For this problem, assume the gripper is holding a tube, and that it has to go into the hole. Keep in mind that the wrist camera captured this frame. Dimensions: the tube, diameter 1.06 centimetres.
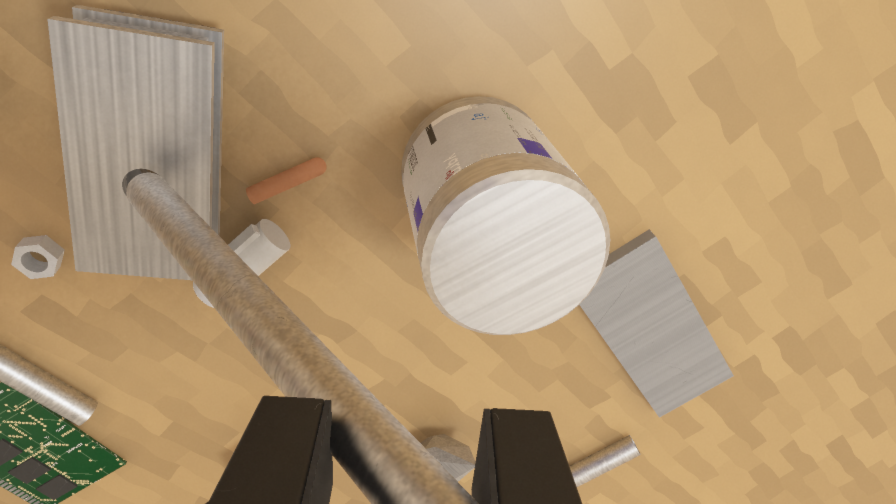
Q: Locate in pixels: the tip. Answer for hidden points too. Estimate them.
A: [147, 191]

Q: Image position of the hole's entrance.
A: [144, 188]

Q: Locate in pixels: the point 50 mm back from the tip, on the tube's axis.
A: [218, 271]

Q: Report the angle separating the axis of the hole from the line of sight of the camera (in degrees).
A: 30°

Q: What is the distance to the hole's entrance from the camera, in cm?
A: 19.8 cm

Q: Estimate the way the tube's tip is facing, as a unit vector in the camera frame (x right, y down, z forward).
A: [-0.63, -0.41, 0.66]

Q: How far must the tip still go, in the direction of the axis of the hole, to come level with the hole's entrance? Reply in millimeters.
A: 11.3 mm

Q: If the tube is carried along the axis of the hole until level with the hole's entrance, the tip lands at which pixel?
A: [158, 174]

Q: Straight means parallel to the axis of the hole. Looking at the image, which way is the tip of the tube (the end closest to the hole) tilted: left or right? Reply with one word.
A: left

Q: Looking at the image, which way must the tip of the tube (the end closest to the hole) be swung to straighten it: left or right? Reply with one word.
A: right

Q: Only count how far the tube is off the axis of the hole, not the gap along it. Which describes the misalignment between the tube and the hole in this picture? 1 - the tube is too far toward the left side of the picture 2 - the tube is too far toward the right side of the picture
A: 2

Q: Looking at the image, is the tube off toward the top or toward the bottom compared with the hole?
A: It's off toward the top of the image.

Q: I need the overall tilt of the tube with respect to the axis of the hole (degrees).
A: 30°
